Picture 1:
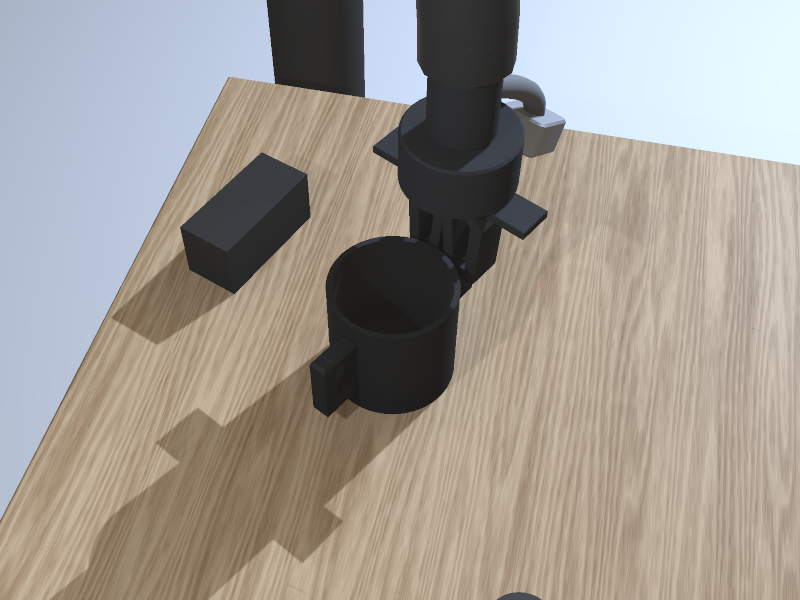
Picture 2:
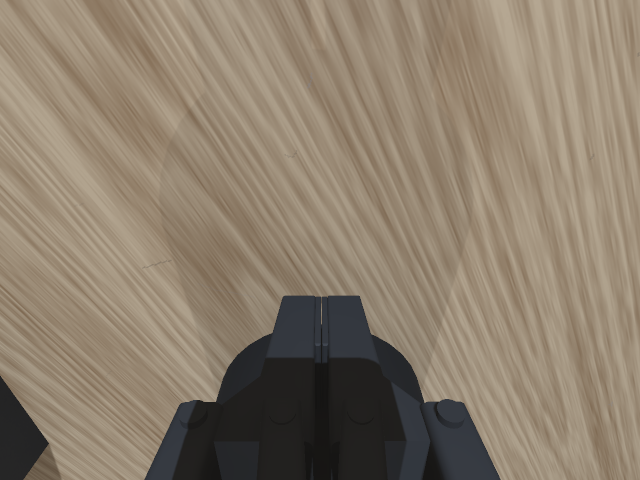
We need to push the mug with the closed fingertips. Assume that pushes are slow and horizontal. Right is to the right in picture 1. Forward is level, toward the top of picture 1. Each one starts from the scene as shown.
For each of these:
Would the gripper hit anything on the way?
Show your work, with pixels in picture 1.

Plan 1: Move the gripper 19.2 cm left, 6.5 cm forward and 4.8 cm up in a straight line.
Path of the gripper's tip: (450, 288) to (161, 165)
Height above the table: 2.3 cm to 7.0 cm
After 1.2 cm, a finger hits the mug at (434, 265).
Answer: Yes

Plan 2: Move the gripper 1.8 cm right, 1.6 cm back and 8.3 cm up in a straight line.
Path of the gripper's tip: (450, 288) to (487, 219)
Height above the table: 2.3 cm to 10.5 cm
Nothing is in the way.
Answer: No

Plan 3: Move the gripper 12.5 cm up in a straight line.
Path of the gripper's tip: (450, 288) to (460, 148)
Height above the table: 2.3 cm to 14.7 cm
Nothing is in the way.
Answer: No

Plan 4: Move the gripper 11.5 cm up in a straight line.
Path of the gripper's tip: (450, 288) to (459, 160)
Height above the table: 2.3 cm to 13.7 cm
Nothing is in the way.
Answer: No
